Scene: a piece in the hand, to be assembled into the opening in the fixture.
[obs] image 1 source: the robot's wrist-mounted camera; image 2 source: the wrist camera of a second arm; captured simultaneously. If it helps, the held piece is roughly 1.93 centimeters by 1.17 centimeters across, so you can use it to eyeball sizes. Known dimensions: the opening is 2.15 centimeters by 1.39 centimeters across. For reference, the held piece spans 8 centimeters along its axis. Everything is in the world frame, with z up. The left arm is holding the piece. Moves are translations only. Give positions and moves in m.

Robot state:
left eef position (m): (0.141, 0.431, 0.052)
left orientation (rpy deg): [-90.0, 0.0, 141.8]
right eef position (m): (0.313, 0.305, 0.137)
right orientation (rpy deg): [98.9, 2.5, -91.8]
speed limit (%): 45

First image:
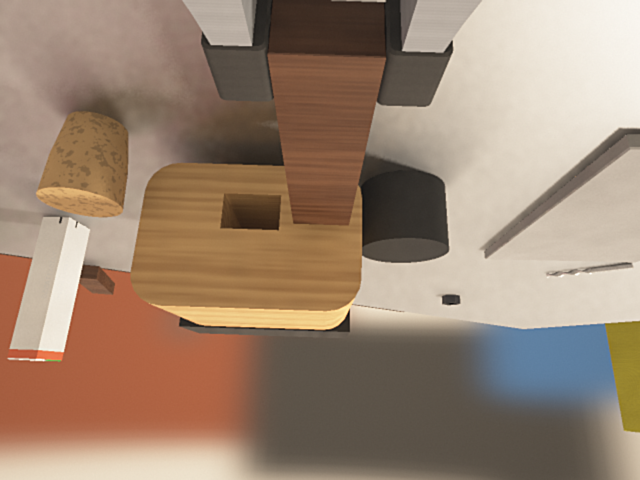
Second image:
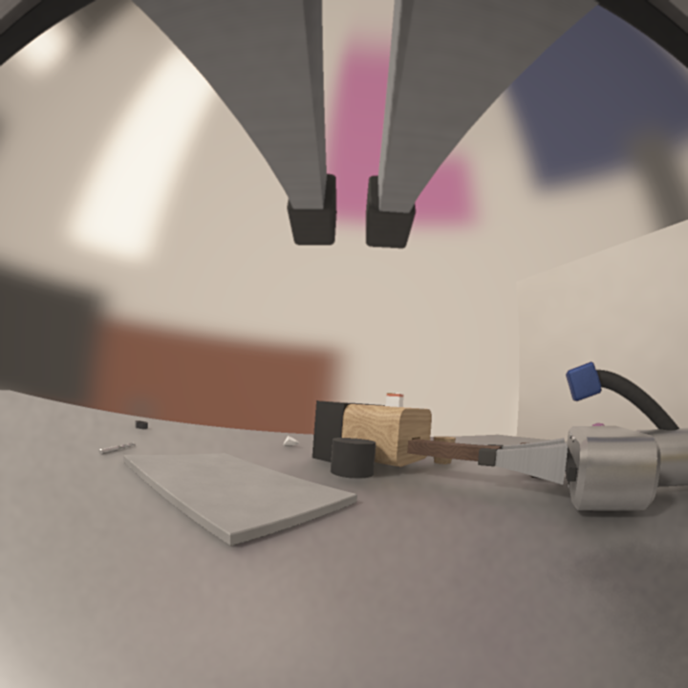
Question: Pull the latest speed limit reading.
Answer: 45%
